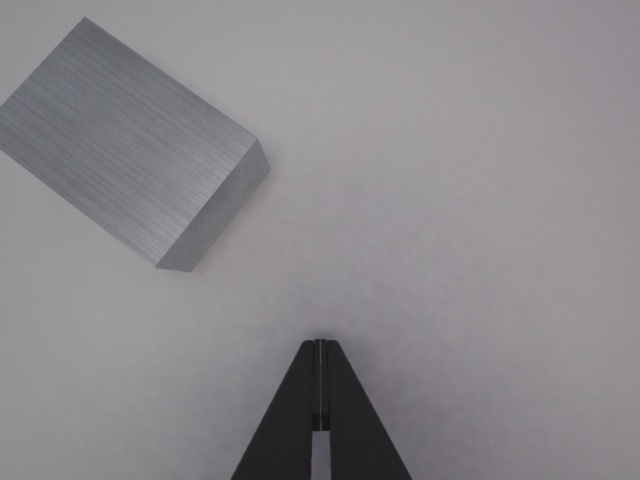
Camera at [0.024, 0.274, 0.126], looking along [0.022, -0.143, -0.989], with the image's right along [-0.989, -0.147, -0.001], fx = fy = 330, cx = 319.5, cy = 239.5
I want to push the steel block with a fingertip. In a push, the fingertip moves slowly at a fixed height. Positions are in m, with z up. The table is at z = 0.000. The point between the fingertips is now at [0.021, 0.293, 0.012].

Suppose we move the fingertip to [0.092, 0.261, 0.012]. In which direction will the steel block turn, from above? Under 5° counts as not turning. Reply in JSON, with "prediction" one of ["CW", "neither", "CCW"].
{"prediction": "CW"}

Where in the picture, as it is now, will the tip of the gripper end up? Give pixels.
[135, 220]

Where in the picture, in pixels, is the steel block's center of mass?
[141, 153]

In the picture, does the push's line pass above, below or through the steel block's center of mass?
Below it

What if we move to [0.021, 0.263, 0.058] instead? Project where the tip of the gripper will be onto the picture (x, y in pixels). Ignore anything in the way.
[342, 234]

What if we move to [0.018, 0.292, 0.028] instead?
[329, 352]

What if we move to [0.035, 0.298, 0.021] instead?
[272, 359]

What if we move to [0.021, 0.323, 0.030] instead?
[304, 470]

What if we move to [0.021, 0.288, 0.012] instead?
[322, 329]

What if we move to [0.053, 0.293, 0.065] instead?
[140, 371]
